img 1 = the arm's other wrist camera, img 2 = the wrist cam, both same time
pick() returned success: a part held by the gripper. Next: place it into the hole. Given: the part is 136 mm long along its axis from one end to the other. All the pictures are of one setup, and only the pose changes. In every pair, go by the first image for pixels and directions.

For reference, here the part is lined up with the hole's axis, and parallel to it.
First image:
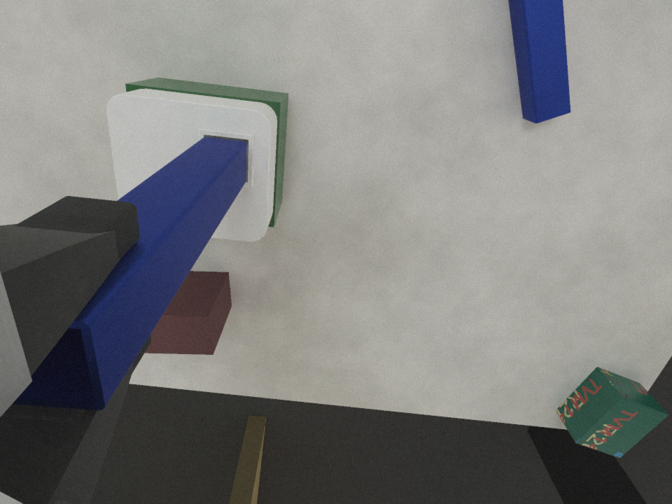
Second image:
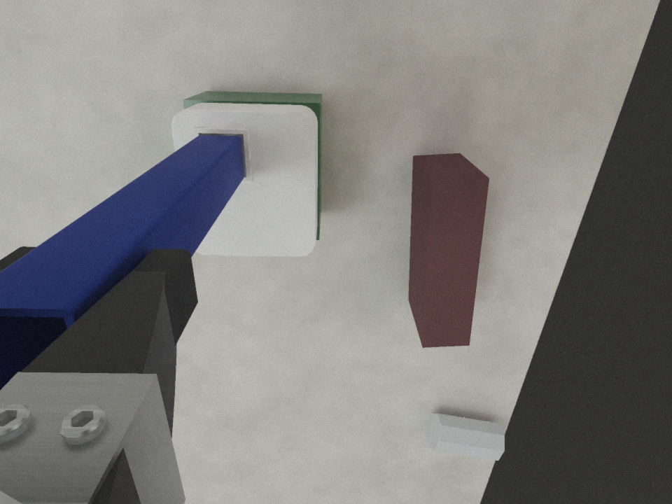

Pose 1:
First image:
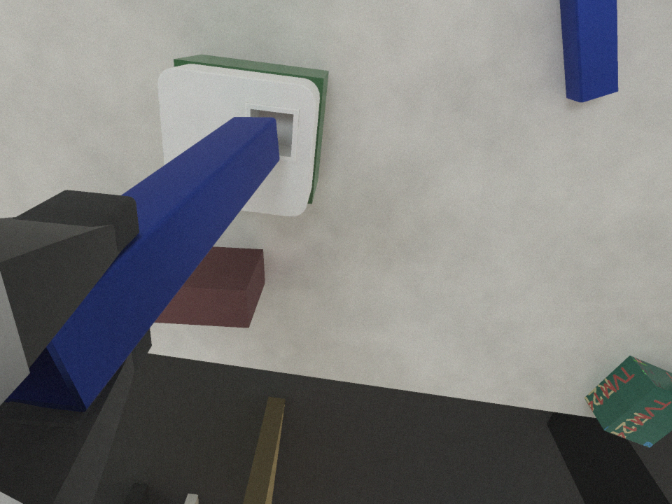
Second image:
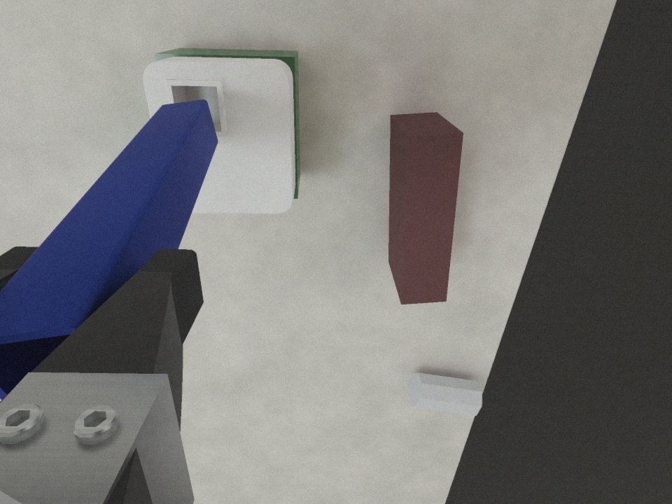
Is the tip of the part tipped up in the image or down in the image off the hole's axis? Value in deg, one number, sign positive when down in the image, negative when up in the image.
-3
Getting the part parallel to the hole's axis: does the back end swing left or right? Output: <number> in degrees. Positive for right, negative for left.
6
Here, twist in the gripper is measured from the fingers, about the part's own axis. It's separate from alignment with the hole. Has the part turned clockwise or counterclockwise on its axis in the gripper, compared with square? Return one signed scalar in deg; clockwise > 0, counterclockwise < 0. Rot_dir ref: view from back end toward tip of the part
-7
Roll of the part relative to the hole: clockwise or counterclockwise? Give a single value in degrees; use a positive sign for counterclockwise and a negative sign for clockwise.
7
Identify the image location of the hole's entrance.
(271, 133)
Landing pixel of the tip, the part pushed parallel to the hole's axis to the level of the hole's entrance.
(262, 132)
